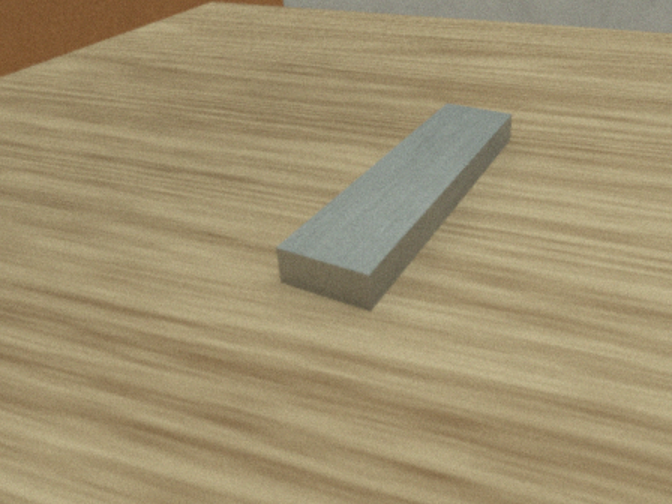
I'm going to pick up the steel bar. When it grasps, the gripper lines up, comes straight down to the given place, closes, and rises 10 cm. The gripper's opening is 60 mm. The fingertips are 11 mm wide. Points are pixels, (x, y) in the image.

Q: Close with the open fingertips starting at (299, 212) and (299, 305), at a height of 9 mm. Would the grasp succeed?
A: No
